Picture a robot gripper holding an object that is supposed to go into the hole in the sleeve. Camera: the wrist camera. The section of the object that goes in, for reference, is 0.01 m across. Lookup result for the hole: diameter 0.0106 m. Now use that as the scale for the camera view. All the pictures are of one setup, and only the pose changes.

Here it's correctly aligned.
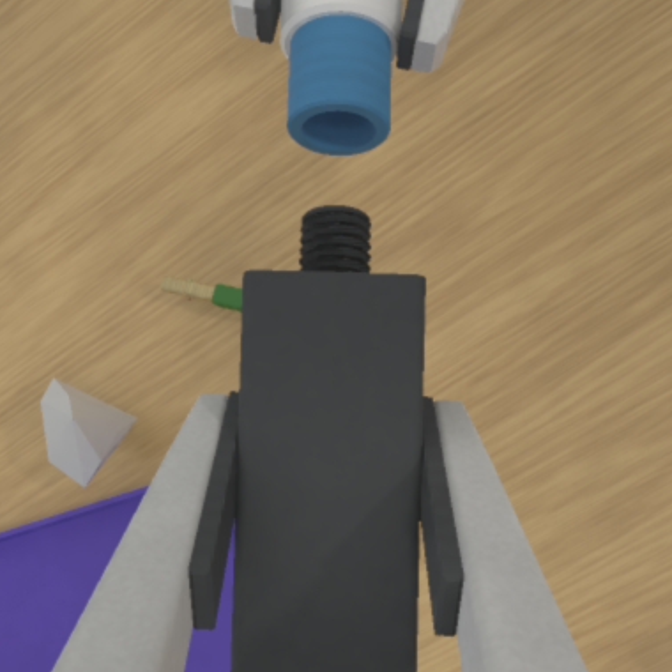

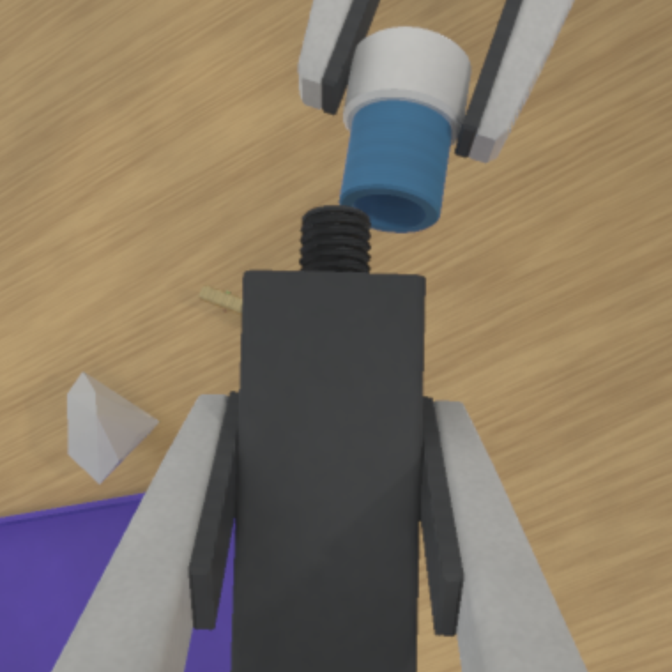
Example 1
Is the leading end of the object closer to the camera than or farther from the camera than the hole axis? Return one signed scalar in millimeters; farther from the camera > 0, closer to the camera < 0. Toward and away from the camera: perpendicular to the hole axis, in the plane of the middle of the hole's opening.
-3

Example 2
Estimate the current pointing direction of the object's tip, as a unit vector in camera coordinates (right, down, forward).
[0.03, -0.98, 0.19]

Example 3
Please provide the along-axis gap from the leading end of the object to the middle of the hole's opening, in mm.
4

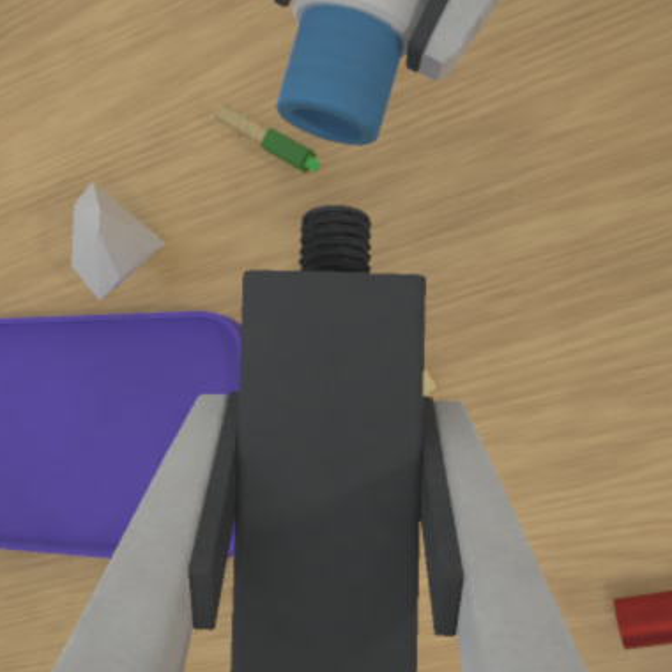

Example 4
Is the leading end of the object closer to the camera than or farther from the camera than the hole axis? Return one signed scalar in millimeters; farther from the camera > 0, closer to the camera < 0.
-1

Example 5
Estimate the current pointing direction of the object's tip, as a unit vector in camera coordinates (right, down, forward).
[0.03, -0.98, 0.19]

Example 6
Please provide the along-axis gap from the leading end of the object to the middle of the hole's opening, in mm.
12

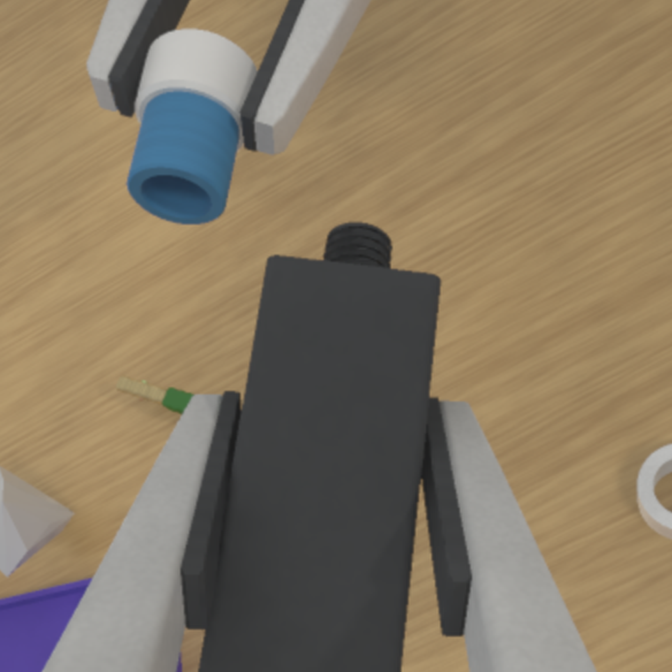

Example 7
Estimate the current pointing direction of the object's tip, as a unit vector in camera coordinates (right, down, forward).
[0.12, -0.90, 0.42]

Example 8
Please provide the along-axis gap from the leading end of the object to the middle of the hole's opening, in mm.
3

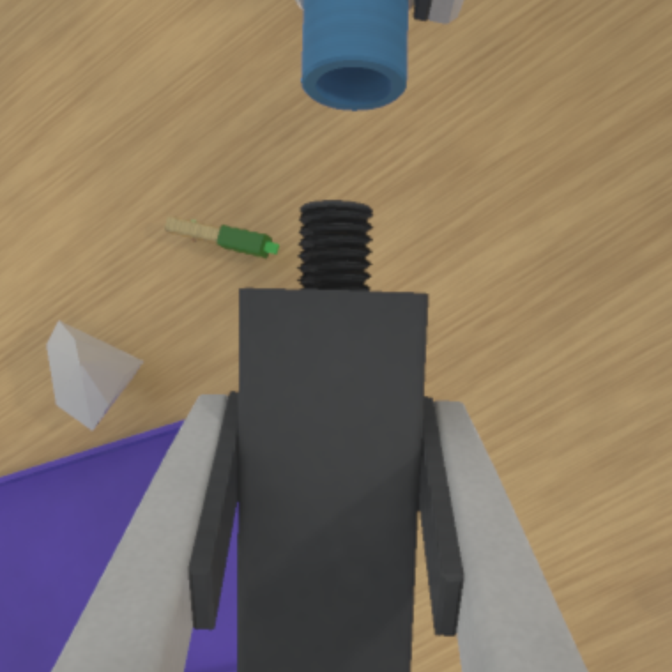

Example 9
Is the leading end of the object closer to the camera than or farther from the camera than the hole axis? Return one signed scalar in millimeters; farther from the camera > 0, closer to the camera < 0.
-4

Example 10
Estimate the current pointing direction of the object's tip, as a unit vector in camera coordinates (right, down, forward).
[0.03, -1.00, -0.04]

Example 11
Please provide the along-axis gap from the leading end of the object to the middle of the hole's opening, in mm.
19

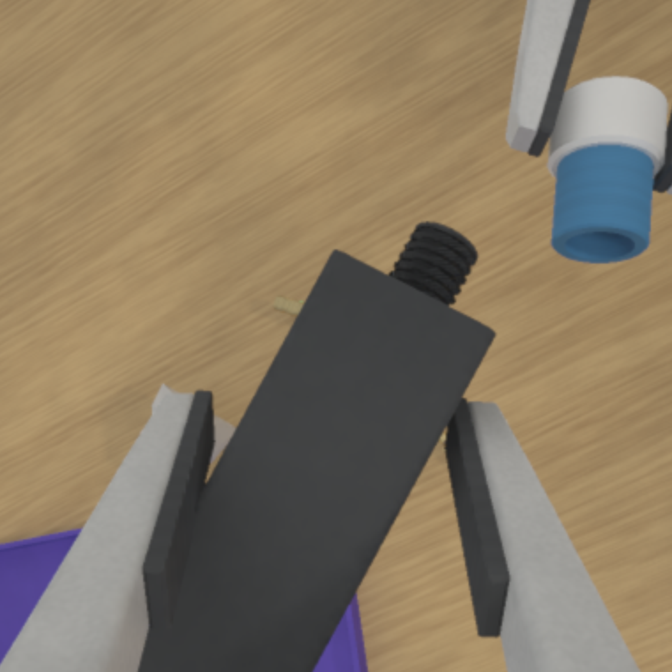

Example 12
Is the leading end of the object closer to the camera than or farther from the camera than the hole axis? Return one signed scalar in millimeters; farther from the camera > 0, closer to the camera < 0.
-19

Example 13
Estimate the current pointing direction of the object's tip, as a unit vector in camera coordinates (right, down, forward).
[0.47, -0.87, 0.15]

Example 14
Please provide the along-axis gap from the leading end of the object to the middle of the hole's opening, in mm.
9

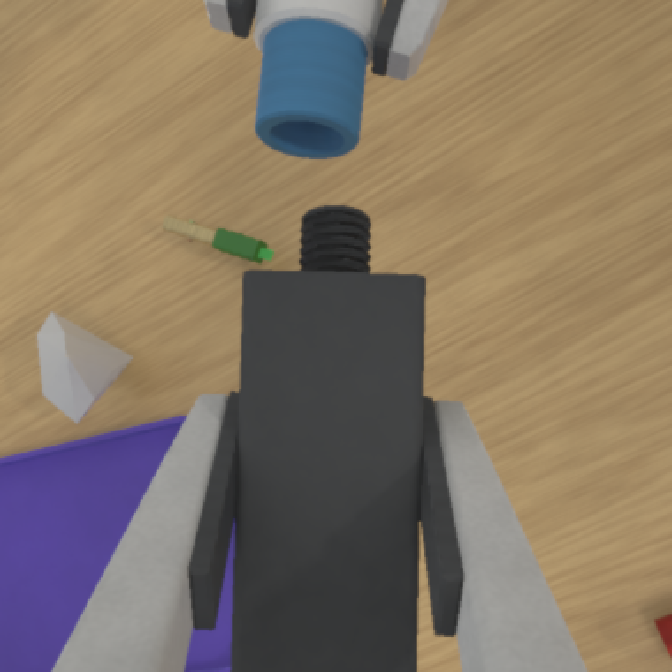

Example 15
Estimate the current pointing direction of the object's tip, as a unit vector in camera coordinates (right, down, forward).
[0.03, -0.98, 0.19]

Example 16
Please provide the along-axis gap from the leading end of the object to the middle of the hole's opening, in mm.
11

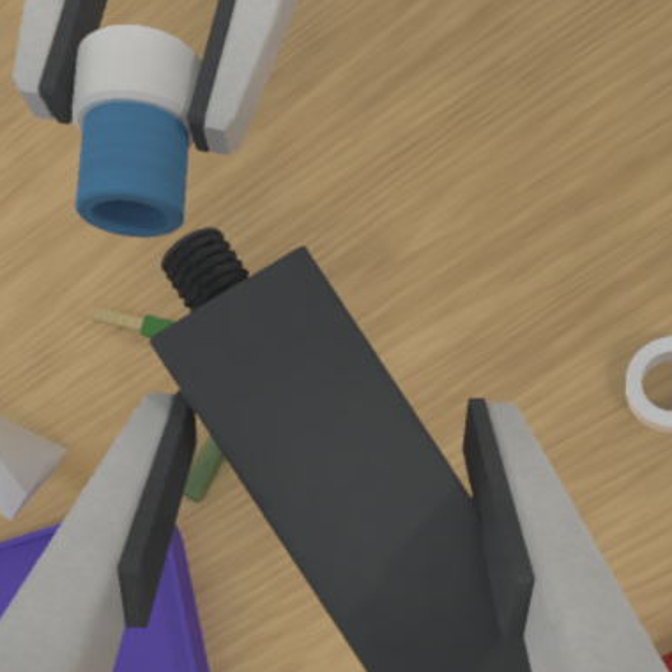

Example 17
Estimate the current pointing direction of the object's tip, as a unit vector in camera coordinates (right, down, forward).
[-0.55, -0.82, 0.16]

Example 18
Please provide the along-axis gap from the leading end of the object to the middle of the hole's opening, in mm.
4
